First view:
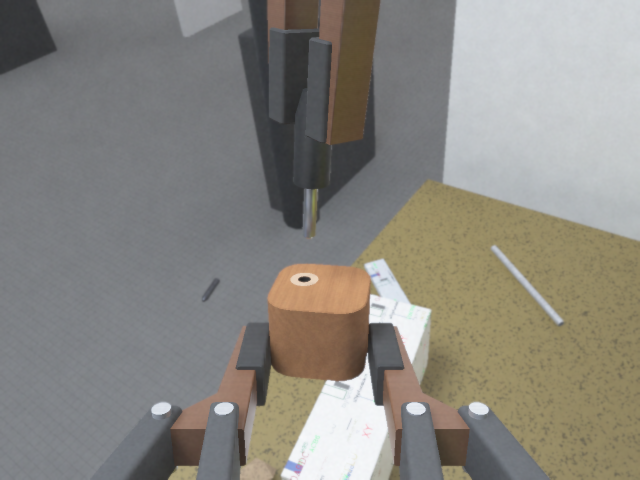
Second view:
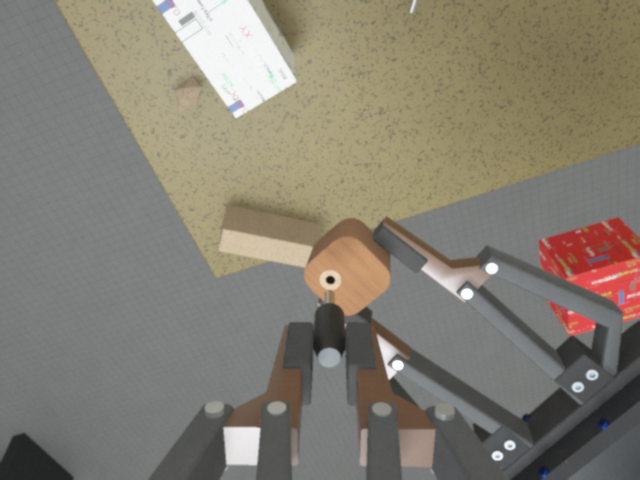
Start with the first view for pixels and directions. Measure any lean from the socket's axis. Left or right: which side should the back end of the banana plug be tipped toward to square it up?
Left
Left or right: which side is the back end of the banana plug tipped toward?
Right
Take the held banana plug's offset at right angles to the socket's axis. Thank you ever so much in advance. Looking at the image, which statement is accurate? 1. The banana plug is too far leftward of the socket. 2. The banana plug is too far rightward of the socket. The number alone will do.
2
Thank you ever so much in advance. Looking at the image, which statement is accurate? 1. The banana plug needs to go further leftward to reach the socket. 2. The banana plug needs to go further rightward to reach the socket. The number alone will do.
1
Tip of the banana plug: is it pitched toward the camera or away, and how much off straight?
Away, 5°
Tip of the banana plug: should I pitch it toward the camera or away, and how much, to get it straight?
Toward, 5°
